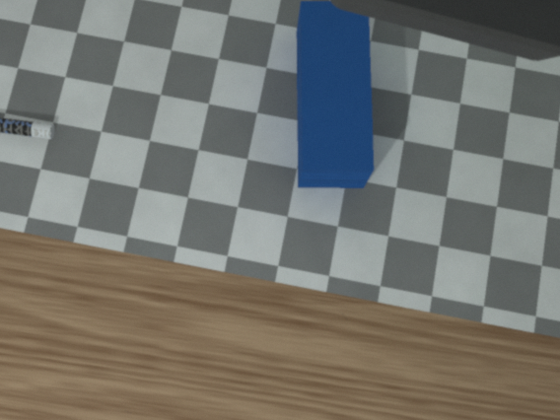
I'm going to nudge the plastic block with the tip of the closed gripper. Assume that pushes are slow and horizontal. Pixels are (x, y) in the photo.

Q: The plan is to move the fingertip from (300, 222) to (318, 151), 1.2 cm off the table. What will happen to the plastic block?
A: It slides along with almost no turn.
